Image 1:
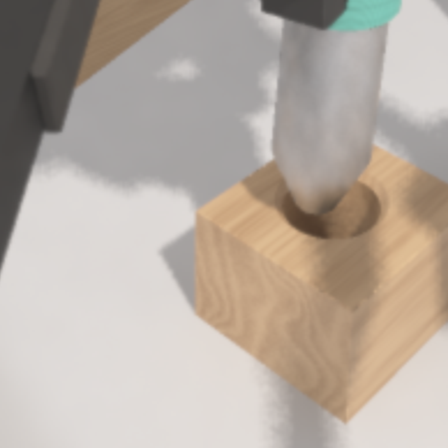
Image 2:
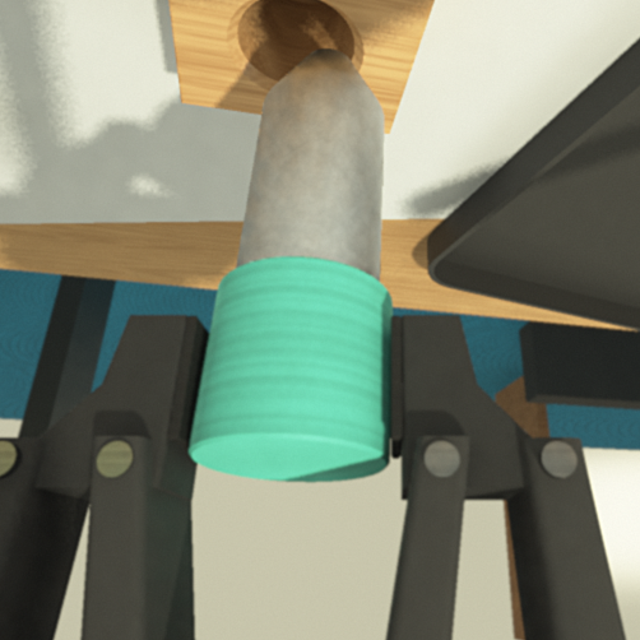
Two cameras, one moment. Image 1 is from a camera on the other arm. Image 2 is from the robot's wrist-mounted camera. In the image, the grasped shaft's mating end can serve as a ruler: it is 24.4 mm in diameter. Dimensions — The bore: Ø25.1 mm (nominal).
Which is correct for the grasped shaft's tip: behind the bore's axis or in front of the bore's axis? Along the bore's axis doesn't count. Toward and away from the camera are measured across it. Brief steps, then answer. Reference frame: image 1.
Image 1: tip at (316, 199), bore at (332, 199)
Image 2: tip at (328, 68), bore at (296, 50)
Let g be the gap along the axis, d the offset away from image 1's camera, and s the offset to the right in image 1
s ≈ -4.0 mm
In image 1 it looks -0.2 mm out along the axis: 0.79 g + 0.62 d + 0.01 s = -0.2
In image 2 it looks 7.2 mm across the axis (right is positive): -0.78 d - 0.62 s = 7.2
Solving: g = 4.5 mm, d = -6.1 mm
Final answer: in front

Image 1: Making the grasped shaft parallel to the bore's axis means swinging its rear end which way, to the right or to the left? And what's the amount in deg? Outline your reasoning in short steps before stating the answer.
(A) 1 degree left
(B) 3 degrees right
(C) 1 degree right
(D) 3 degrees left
Tip at (316, 199)
30 mm back along its center line: (327, 94)
If it were straight, that would be at (320, 93)
The difference has a component of 7.1 px to the right
At about 4.22 px/mm, that's 7.1 / 4.22 = 1.7 mm
Its rear end leans asin(1.7 / 30) = 3° that way, so its tip points to the left
Final answer: D
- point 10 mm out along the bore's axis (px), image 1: (333, 165)
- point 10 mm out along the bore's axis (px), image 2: (292, 85)
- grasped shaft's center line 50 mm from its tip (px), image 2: (309, 271)
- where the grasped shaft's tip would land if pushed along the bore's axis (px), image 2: (329, 53)
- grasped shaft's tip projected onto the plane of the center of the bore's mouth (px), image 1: (315, 214)

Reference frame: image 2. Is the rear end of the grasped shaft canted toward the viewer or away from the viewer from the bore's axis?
toward

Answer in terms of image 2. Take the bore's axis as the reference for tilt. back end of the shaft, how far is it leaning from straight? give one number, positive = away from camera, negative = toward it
-3°
